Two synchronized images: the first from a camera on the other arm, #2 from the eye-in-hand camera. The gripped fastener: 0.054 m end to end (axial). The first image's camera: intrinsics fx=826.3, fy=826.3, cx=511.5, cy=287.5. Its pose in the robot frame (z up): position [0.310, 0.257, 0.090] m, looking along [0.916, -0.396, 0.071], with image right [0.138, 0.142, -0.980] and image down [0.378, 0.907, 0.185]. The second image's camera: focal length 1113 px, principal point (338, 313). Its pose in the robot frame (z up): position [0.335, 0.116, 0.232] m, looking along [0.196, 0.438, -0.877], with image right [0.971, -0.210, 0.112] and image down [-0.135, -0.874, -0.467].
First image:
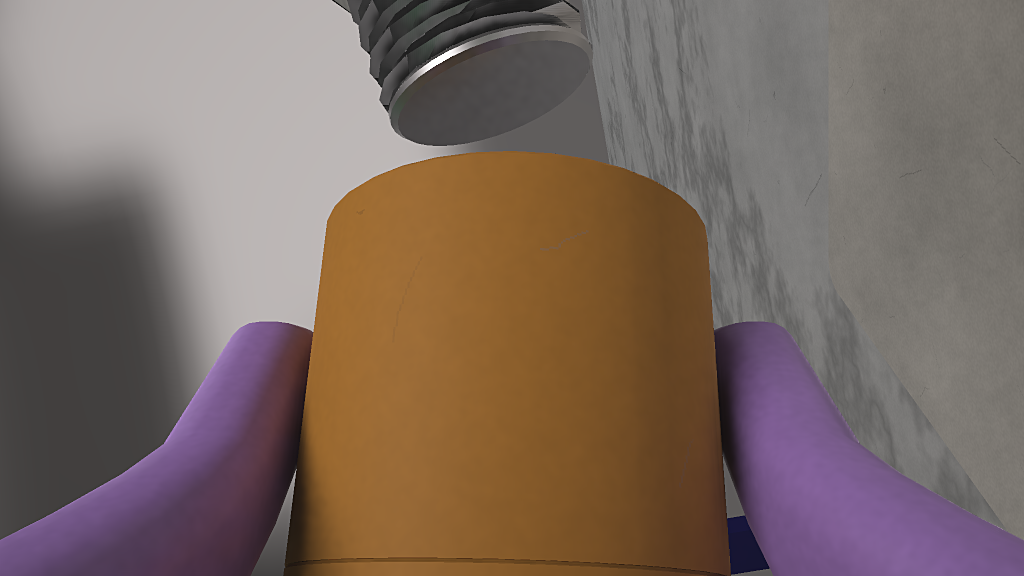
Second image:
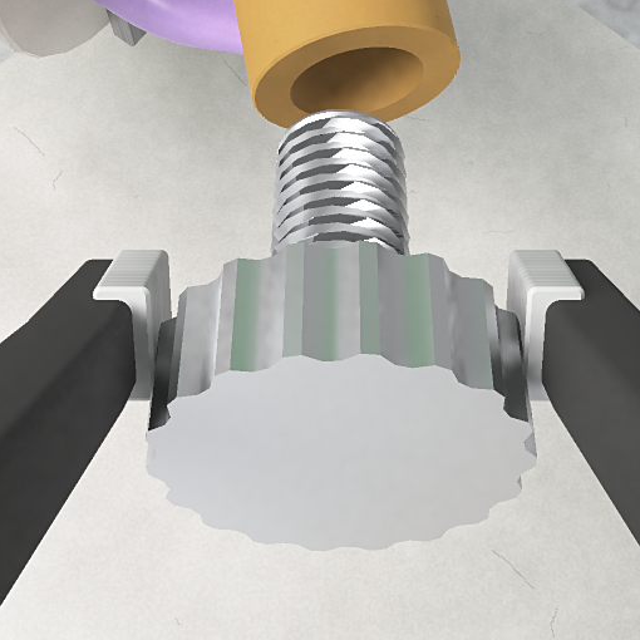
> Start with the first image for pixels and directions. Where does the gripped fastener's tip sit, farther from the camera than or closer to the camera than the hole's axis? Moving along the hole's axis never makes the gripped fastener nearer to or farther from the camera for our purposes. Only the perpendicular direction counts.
closer

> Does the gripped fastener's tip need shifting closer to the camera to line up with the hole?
no
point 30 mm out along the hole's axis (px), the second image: (395, 259)
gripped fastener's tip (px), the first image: (494, 98)

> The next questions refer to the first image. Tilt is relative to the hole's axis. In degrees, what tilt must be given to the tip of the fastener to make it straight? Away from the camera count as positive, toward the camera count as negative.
-11°

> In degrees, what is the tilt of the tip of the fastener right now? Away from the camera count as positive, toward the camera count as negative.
+11°
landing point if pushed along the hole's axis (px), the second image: (325, 82)
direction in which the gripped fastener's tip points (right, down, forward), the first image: [0.33, 0.93, -0.18]
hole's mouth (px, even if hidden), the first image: (516, 247)
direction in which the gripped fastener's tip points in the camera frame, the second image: [0.00, -0.79, 0.61]

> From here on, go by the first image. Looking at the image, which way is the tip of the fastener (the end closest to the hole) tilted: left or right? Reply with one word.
right

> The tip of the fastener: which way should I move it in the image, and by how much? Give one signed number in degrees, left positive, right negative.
21°
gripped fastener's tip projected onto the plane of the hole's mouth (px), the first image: (489, 221)
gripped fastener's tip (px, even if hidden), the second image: (340, 153)
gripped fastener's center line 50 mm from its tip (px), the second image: (340, 435)
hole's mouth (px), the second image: (357, 83)
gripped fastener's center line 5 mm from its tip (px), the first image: (476, 49)
